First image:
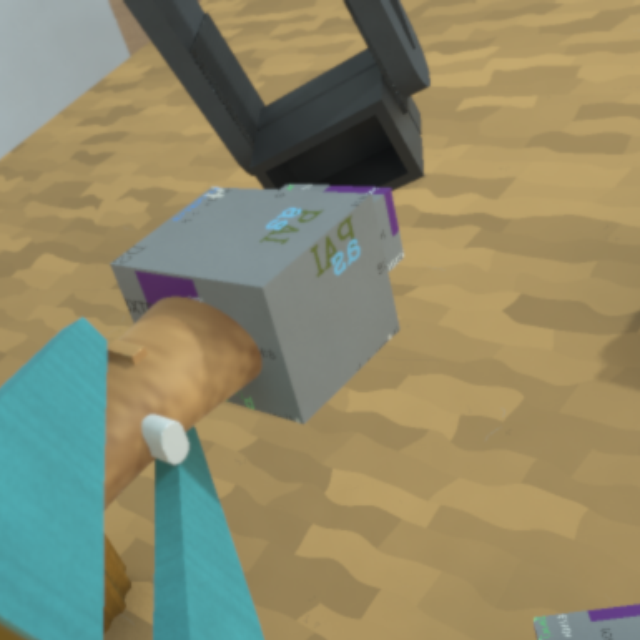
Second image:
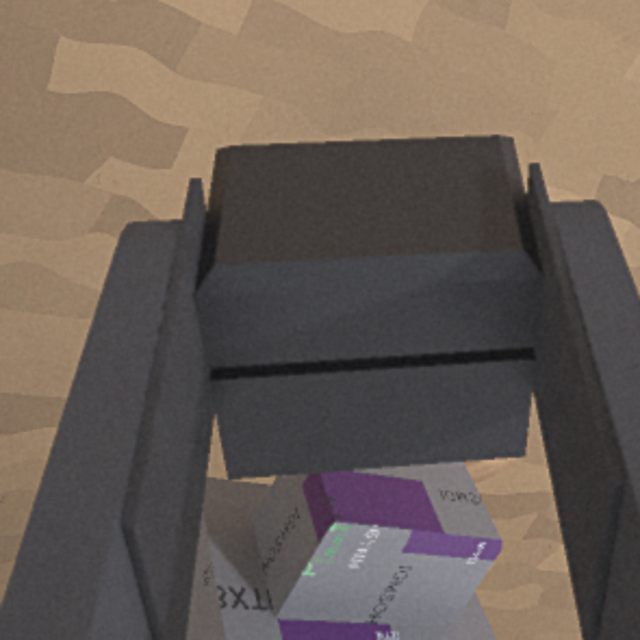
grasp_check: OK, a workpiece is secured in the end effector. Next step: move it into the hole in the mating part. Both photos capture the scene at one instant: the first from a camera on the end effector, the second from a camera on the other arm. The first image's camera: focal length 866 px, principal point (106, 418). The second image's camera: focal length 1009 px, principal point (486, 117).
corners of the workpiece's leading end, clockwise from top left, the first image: (291, 184), (391, 187), (403, 253), (307, 243)
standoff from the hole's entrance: 18.0 mm
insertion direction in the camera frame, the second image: [0.04, -0.80, -0.60]
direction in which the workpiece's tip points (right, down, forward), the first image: [0.70, -0.60, 0.40]
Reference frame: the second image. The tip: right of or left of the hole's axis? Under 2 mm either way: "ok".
right
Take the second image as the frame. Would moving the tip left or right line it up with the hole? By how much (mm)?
left, 2.9 mm
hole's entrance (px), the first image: (335, 172)
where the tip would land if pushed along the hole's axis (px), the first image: (348, 165)
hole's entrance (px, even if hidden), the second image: (376, 387)
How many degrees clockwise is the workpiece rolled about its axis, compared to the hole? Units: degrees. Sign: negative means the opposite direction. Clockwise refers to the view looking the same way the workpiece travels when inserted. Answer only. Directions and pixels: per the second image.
12.6
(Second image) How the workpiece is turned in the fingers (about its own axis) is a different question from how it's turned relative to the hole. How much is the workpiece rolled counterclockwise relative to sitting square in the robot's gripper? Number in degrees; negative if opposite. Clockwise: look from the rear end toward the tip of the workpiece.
-5.8
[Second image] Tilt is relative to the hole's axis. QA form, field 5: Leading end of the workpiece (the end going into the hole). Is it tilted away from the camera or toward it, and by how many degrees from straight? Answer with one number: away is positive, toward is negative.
17.5°
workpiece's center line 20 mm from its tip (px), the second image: (327, 612)
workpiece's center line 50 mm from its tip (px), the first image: (167, 371)
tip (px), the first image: (346, 217)
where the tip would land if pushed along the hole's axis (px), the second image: (403, 386)
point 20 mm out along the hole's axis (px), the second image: (380, 498)
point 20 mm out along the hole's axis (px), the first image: (331, 230)
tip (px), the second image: (405, 487)
